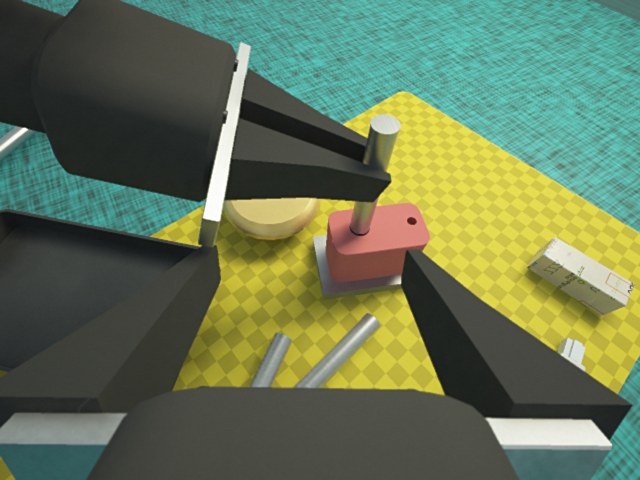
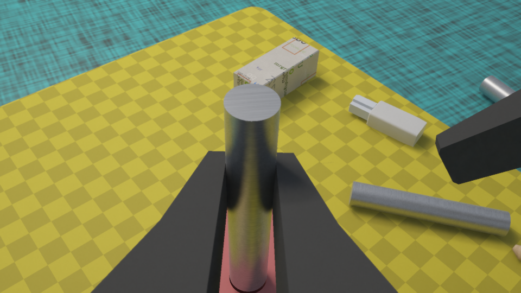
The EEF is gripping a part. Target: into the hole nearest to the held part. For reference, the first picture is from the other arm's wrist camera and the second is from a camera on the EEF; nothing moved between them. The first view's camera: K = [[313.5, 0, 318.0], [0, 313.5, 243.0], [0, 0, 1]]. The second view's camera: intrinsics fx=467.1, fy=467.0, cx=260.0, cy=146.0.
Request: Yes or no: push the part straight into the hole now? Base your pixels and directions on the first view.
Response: Yes. It's lined up and straight, so guide it straight in.
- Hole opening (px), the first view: (359, 227)
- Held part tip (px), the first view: (359, 225)
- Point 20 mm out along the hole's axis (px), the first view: (364, 209)
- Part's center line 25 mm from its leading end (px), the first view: (365, 202)
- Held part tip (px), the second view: (248, 274)
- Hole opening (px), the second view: (248, 276)
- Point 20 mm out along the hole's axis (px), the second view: (248, 246)
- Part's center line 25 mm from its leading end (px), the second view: (249, 234)
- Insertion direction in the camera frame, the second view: [-0.03, 0.69, 0.72]
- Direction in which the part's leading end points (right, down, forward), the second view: [-0.03, 0.69, 0.72]
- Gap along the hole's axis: 2.1 mm
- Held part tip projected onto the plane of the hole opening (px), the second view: (248, 276)
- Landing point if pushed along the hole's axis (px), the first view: (359, 227)

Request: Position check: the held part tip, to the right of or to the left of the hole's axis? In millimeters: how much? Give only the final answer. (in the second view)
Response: 0.0 mm

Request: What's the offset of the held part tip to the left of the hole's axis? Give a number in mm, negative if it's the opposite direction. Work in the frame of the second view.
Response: 0.0
